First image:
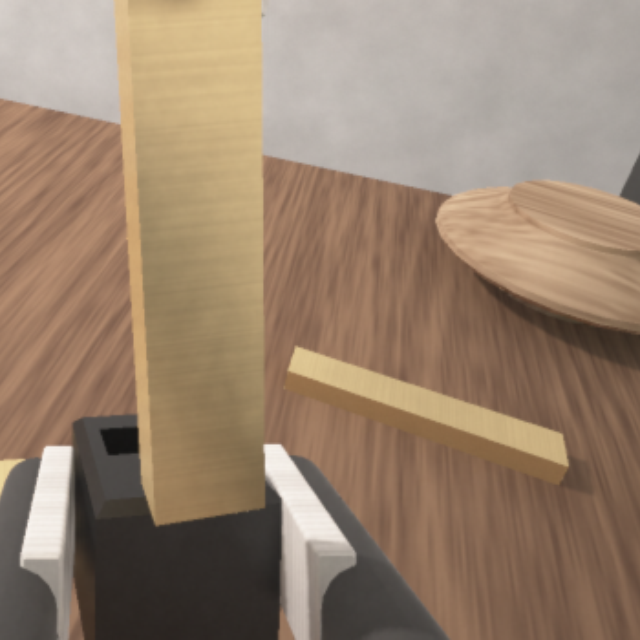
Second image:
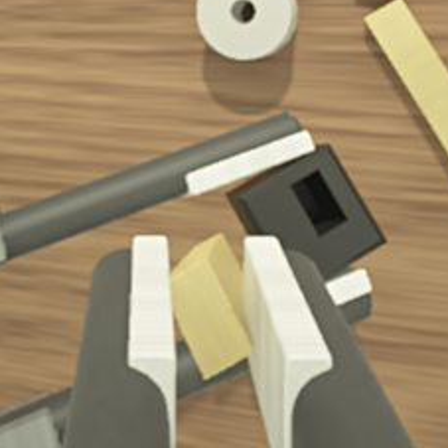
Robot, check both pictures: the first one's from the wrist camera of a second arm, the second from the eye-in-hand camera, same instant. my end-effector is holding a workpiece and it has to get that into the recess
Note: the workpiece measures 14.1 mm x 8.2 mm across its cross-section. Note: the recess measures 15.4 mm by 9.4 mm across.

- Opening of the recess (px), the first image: (145, 438)
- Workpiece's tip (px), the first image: (201, 495)
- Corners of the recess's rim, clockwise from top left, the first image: (99, 429), (180, 423), (195, 449), (107, 455)
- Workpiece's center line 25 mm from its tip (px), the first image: (195, 319)
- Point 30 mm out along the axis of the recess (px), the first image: (148, 275)
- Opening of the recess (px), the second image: (318, 202)
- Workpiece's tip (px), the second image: (221, 266)
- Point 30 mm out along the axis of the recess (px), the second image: (348, 208)
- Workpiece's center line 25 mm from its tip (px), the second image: (218, 276)
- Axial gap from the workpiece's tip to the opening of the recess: 8.9 mm
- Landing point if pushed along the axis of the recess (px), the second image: (218, 262)
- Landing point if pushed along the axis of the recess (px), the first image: (199, 558)
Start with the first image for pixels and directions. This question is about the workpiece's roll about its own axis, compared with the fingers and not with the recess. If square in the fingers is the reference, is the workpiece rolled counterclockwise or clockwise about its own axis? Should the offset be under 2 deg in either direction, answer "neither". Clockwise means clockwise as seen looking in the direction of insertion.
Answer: Counterclockwise
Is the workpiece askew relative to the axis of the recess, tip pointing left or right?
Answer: Right
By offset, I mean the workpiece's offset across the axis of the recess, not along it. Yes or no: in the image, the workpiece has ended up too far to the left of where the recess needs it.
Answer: No
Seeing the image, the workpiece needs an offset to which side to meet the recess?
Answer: The left
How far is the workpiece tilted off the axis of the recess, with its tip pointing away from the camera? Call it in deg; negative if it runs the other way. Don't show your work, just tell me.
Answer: 7
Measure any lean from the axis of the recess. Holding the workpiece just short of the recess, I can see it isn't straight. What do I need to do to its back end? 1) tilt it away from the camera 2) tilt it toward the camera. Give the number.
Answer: 1
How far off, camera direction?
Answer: 30.8 mm too close to the camera.
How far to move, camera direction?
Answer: 30.8 mm away from the camera.
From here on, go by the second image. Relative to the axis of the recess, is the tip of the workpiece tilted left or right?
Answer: Right
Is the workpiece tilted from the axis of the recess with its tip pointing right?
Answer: Yes
